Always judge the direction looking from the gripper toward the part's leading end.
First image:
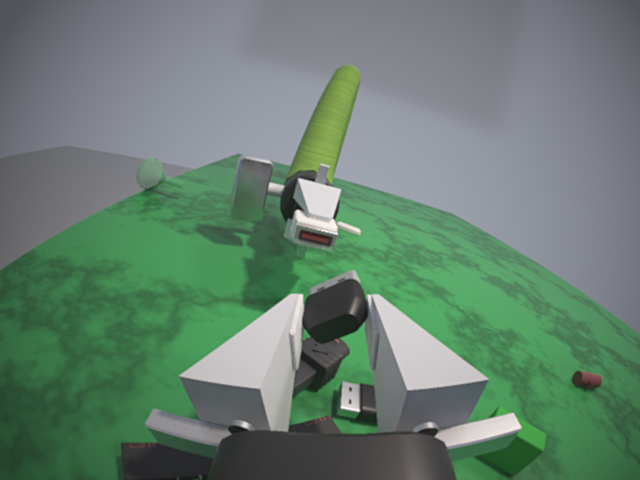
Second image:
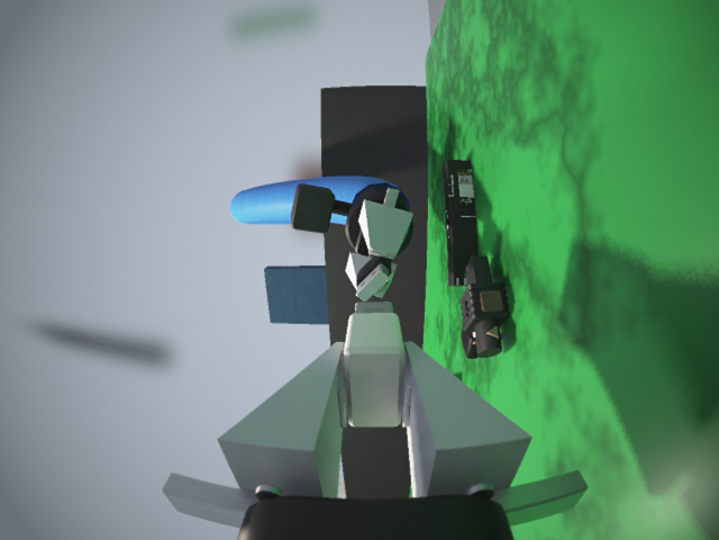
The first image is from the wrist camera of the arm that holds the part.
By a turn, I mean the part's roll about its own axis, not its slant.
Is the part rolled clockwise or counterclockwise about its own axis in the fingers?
Counterclockwise
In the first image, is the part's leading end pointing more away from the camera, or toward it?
Away
